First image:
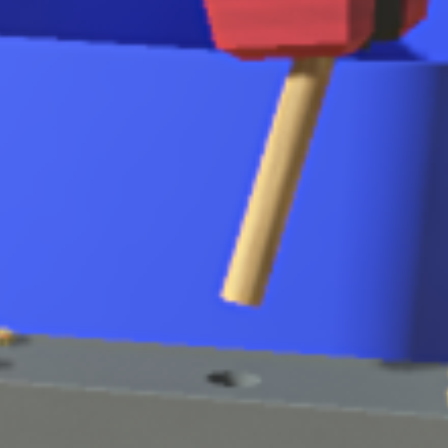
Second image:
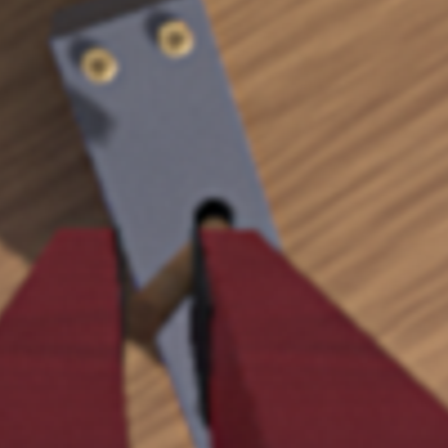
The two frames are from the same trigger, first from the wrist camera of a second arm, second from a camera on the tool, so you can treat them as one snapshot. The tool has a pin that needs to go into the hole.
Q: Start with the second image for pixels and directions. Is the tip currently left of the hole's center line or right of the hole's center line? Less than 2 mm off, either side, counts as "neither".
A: neither

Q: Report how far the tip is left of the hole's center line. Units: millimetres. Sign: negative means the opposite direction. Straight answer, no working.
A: +0.7

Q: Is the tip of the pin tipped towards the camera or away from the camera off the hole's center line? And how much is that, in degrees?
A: 12° away

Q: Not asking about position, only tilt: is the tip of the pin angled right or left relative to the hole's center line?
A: Right

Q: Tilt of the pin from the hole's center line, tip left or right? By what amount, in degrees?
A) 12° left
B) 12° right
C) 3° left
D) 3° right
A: B
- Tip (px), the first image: [240, 302]
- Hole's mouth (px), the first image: [232, 379]
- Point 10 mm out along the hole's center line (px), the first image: [238, 298]
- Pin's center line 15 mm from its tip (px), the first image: [278, 179]
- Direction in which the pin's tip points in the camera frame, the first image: [-0.24, 0.94, 0.24]
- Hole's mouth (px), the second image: [213, 218]
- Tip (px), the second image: [215, 237]
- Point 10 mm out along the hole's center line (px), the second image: [220, 238]
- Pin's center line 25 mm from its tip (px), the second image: [183, 272]
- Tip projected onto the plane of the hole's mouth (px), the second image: [209, 218]
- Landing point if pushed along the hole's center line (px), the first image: [235, 377]
